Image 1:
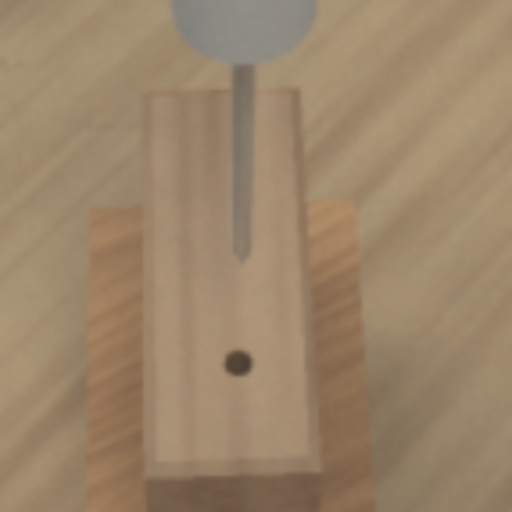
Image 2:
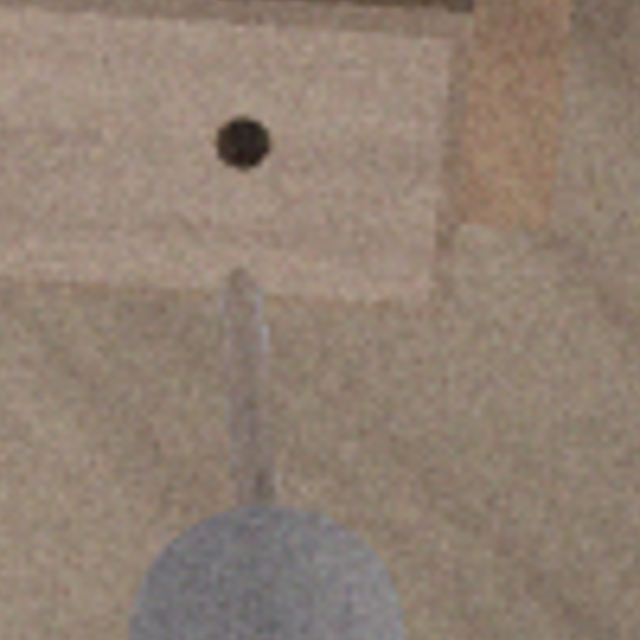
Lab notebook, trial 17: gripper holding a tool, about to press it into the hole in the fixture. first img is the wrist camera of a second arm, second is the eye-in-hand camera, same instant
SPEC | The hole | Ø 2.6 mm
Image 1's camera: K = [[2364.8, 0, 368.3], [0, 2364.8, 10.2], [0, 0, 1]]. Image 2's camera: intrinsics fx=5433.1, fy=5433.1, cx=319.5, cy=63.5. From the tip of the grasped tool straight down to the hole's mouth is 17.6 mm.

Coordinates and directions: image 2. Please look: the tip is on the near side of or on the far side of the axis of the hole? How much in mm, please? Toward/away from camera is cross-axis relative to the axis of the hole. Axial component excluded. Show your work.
Image 2: tip at (238, 268), hole at (242, 144)
Image 1: tip at (242, 263), hole at (238, 362)
Let g be the gap along the axis, d the offset away from image 2's camera, and s the offset to the right in image 2
s ≈ 0.0 mm
In image 2 it looks 5.5 mm out along the axis: 0.33 g + 0.94 d = 5.5
In image 1 it looks 8.3 mm out along the axis: 0.47 g - 0.05 d - 0.88 s = 8.3
Solving: g = 17.6 mm, d = -0.3 mm
Answer: 0.3 mm to the near side
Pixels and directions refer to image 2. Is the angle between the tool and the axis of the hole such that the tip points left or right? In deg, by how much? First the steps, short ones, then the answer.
Tip at (238, 268)
30 mm back along its center line: (259, 538)
If it were straight, that would be at (227, 538)
The difference has a component of 31.5 px right
At about 25.43 px/mm, that's 31.5 / 25.43 = 1.2 mm
Its rear end leans asin(1.2 / 30) = 2° that way, so its tip points left
Answer: 2° left
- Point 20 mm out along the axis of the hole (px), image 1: (238, 248)
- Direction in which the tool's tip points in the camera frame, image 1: [-0.05, 0.56, 0.83]
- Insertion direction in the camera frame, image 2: [0.00, -0.32, 0.95]
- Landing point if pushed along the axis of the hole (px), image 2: (243, 137)
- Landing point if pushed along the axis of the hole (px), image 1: (242, 363)
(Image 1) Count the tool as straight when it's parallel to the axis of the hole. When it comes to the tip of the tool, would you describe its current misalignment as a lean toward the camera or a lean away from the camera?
Away
